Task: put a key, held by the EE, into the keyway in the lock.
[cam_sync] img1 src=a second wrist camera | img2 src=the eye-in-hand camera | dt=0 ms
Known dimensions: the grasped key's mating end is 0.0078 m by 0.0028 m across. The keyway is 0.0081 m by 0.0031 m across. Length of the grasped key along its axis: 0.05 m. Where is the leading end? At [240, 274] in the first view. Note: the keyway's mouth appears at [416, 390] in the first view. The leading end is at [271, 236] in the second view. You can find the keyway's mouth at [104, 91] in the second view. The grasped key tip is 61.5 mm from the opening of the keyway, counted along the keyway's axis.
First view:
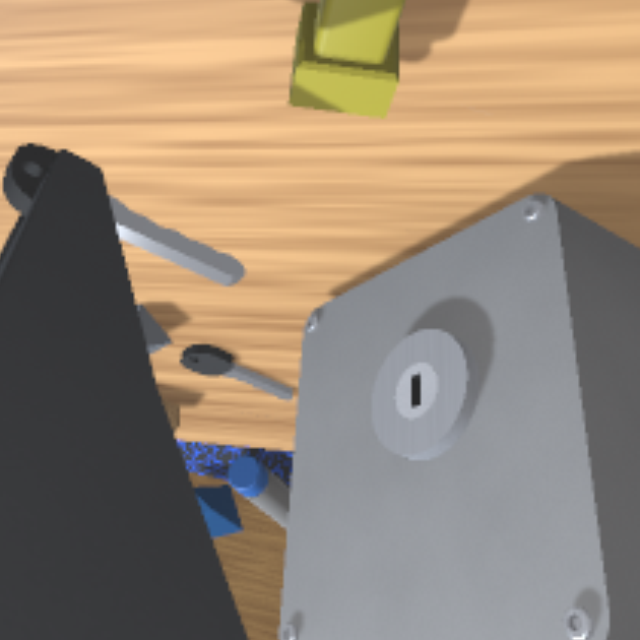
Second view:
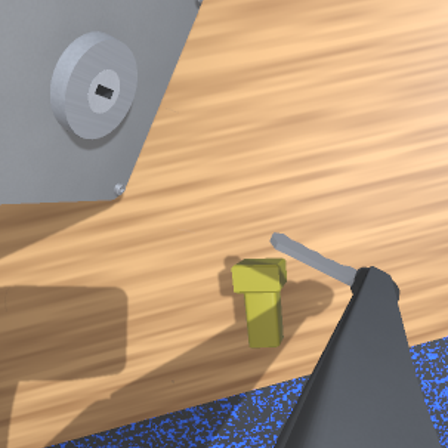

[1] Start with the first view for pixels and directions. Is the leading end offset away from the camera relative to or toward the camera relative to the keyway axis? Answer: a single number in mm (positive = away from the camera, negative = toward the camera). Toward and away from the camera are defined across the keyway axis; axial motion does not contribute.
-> -14.9
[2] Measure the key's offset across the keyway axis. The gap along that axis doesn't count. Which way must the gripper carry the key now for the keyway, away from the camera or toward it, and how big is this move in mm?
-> Away from the camera, 14.9 mm.
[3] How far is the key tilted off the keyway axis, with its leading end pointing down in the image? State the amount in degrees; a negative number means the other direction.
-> 0.0
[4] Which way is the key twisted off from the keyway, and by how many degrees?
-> Counterclockwise, 22.0°
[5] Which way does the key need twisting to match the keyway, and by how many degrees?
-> Clockwise, 22.0°
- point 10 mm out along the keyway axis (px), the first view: [383, 376]
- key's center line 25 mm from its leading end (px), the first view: [130, 223]
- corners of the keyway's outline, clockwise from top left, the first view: [411, 376], [420, 372], [421, 404], [411, 408]
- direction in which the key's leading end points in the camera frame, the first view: [0.86, 0.40, 0.31]
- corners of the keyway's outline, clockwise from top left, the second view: [98, 83], [114, 90], [110, 99], [94, 93]
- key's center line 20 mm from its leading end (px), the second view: [324, 263]
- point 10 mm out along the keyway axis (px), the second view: [138, 110]
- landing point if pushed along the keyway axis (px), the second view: [80, 140]
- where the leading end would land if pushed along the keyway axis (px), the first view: [470, 380]
